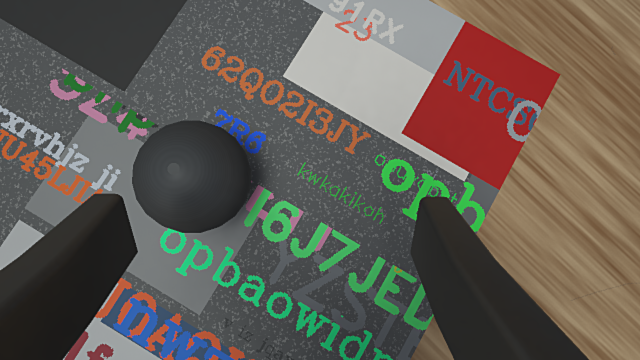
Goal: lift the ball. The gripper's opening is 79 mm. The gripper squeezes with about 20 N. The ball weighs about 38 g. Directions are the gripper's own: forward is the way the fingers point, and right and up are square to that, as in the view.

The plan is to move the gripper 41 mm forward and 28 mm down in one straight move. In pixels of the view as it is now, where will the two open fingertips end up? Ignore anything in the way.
(190, 224) and (380, 225)

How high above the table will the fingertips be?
33 mm

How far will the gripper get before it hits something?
About 44 mm
